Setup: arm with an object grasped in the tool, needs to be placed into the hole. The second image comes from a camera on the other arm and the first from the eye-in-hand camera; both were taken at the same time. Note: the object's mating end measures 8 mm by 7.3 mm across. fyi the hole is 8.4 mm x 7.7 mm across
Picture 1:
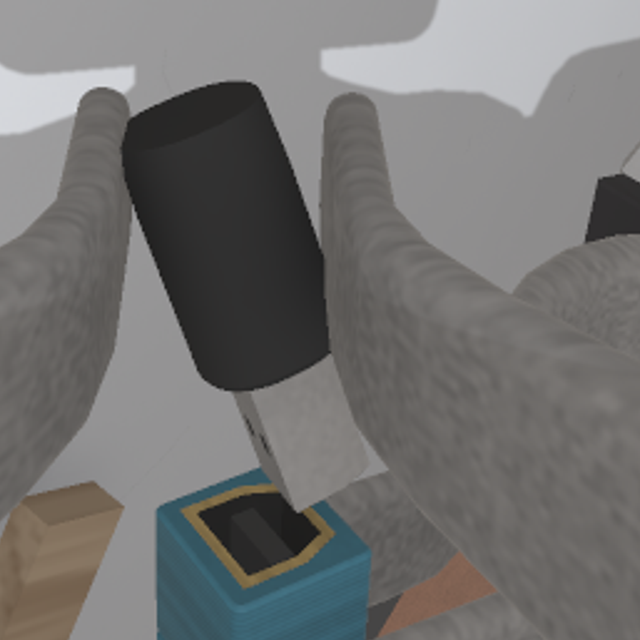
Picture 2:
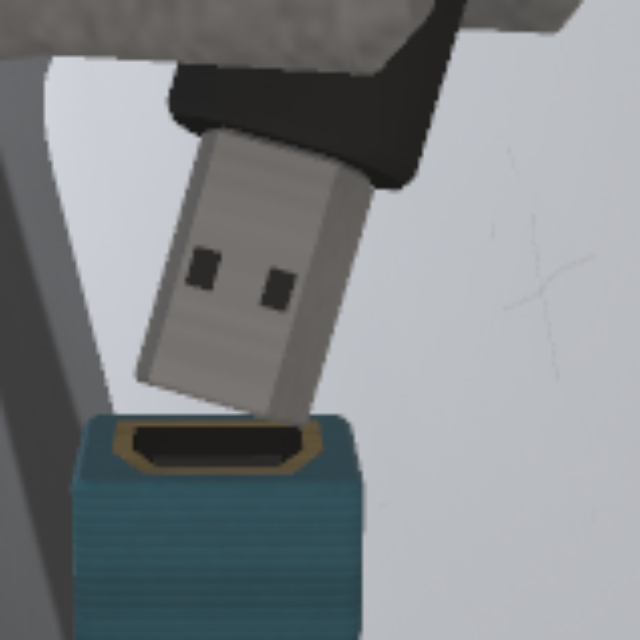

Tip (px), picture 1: (319, 473)
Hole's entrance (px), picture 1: (262, 527)
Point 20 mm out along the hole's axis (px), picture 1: (269, 322)
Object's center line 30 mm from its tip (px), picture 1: (197, 148)
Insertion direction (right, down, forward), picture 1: [-0.03, 0.90, 0.43]
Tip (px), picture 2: (216, 404)
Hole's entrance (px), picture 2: (217, 446)
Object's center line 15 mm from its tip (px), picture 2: (306, 90)
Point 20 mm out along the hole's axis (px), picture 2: (216, 29)
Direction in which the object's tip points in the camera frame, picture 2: [-0.28, 0.96, 0.10]
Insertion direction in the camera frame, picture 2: [0.00, 0.94, 0.34]
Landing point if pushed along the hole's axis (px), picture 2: (216, 475)
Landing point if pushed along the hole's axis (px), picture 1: (317, 505)
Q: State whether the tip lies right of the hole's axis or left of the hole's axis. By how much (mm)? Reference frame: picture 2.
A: 0 mm
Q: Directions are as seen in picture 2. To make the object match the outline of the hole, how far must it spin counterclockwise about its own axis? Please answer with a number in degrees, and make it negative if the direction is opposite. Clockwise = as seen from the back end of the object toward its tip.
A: 10
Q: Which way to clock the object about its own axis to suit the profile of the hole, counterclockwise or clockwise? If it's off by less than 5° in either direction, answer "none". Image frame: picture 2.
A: Counterclockwise
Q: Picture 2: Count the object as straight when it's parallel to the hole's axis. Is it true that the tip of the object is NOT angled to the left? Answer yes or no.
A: no
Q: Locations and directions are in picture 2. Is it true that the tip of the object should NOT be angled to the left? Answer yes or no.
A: yes
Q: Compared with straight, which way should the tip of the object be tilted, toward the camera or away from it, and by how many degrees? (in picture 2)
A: Away from the camera, 14°
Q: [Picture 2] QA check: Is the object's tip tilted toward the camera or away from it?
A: The tip is tilted 14° toward the camera.
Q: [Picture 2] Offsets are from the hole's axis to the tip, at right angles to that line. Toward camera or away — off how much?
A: 5 mm toward the camera.
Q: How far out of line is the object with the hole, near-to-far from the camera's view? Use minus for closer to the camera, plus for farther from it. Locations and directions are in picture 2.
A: -5 mm
